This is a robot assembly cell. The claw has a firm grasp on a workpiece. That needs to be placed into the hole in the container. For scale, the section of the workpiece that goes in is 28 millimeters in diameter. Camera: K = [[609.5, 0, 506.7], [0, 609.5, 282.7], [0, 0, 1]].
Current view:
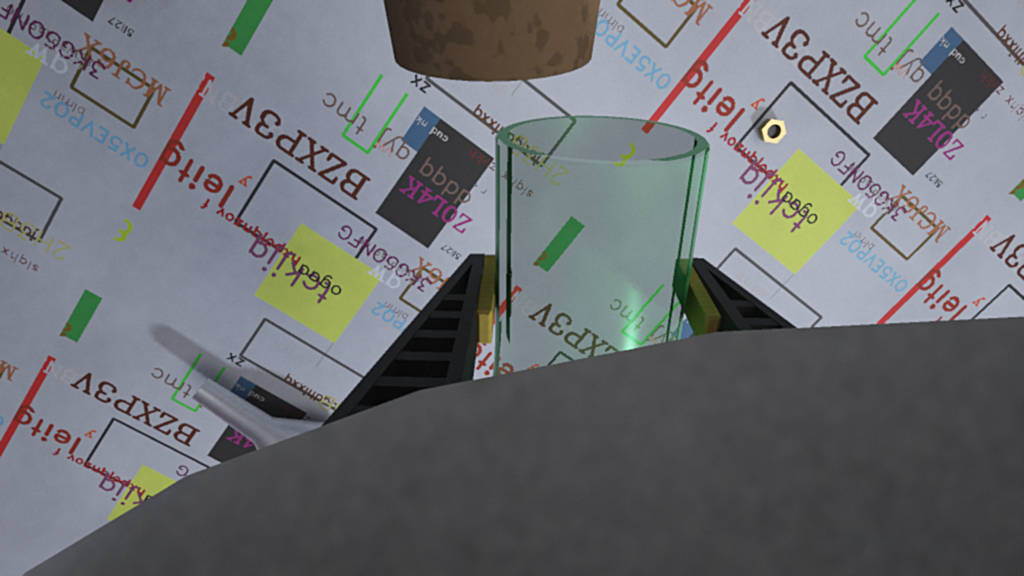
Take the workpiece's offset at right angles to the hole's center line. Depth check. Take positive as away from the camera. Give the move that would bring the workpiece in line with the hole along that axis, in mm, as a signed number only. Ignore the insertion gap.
+13.5
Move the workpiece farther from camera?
Yes
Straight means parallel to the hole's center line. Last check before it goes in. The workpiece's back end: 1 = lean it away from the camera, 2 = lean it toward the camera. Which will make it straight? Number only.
1
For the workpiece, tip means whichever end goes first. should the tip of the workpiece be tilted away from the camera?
no
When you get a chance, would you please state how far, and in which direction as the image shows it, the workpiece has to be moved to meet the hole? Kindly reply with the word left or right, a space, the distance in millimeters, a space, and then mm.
right 15.4 mm
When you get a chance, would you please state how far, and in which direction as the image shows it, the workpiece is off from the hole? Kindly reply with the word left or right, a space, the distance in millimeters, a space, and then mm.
left 15.4 mm
